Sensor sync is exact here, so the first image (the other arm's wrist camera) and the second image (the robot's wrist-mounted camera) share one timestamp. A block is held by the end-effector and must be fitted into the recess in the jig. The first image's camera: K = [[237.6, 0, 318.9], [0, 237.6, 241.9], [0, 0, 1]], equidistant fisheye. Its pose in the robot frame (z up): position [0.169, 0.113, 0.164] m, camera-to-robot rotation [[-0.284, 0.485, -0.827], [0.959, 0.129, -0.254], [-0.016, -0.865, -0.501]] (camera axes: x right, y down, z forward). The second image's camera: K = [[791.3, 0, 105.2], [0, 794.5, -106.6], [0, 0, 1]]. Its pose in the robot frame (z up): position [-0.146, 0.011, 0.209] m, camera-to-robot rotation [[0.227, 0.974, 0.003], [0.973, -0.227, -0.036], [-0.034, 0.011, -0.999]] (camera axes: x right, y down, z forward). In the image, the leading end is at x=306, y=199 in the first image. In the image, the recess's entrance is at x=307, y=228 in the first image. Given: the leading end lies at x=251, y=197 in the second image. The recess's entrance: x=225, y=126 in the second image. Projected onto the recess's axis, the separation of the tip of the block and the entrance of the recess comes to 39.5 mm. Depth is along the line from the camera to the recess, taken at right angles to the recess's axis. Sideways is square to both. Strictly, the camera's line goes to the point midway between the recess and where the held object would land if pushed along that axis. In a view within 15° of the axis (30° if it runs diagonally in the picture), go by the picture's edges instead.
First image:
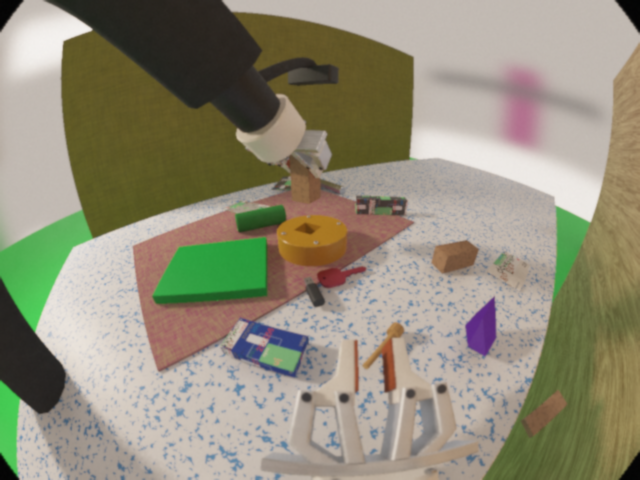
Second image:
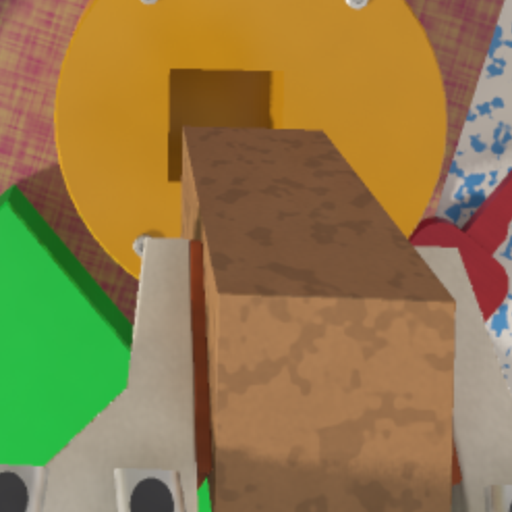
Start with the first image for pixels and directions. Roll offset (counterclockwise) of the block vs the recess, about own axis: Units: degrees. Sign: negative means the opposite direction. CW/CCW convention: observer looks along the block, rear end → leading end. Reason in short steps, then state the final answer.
Across its leading end, its midline runs from x=298, y=197 to x=315, y=200
Matched to the recess, that would run from x=298, y=197 to x=315, y=200
So it's rolled about 0°
Answer: 0

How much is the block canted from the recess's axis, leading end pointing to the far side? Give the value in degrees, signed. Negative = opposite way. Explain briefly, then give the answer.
If it were straight, the block would be seen about 70° from end-on
It's seen about 71° from end-on
Its rear end leans 71 - 70 = 1° to the far side, so its leading end points to the near side
Answer: -1

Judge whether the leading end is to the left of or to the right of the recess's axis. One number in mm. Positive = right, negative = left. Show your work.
Leading end at x=306, y=199, recess at x=307, y=228
Gap along the axis ≈ 39.5 mm
Pushed straight in, it lands at x=307, y=228
Its miss has a component of 0.3 px left
Scale that way ≈ 0.78 px/mm
Offset = 0.3 / 0.78 = 0.4 mm
Answer: -0.4

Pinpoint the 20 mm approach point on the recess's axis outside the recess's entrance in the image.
x=307, y=213

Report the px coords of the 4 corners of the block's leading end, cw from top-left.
x=292, y=200, x=303, y=194, x=320, y=197, x=309, y=204

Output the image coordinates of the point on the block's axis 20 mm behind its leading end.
x=305, y=183

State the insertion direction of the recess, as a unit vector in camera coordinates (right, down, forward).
[0.02, 0.87, 0.50]

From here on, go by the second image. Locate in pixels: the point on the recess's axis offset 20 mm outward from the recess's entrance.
x=237, y=156

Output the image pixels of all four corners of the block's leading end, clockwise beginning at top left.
x=182, y=125, x=322, y=129, x=319, y=269, x=180, y=264

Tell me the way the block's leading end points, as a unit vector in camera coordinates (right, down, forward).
[0.03, -0.01, 1.00]

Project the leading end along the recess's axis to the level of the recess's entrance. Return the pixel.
x=225, y=129
